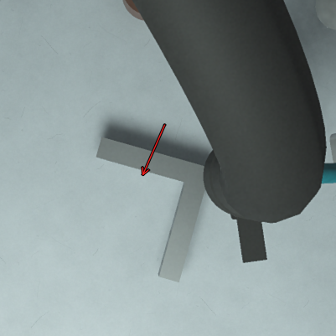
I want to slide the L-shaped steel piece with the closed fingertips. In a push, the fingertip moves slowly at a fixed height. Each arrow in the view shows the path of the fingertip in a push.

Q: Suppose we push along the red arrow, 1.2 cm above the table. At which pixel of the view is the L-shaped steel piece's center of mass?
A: (166, 194)

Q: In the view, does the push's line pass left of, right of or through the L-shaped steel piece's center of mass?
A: Left of it

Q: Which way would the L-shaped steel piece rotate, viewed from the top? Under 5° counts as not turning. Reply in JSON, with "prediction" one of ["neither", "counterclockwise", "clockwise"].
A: {"prediction": "counterclockwise"}
